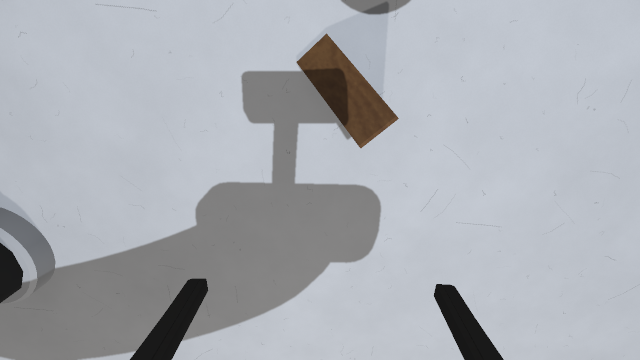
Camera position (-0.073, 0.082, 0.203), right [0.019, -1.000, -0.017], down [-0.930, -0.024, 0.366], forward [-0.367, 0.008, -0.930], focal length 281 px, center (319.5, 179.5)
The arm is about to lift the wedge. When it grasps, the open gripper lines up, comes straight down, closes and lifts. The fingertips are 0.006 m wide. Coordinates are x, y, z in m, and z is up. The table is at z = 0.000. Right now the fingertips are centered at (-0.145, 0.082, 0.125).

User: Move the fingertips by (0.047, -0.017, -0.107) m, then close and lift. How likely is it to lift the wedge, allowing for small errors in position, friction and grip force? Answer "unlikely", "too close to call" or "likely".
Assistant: too close to call

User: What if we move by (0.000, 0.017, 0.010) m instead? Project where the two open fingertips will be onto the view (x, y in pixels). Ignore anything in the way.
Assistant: (143, 305) and (393, 311)

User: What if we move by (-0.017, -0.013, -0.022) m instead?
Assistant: (260, 279) and (438, 284)

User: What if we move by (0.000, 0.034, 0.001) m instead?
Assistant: (110, 283) and (338, 289)
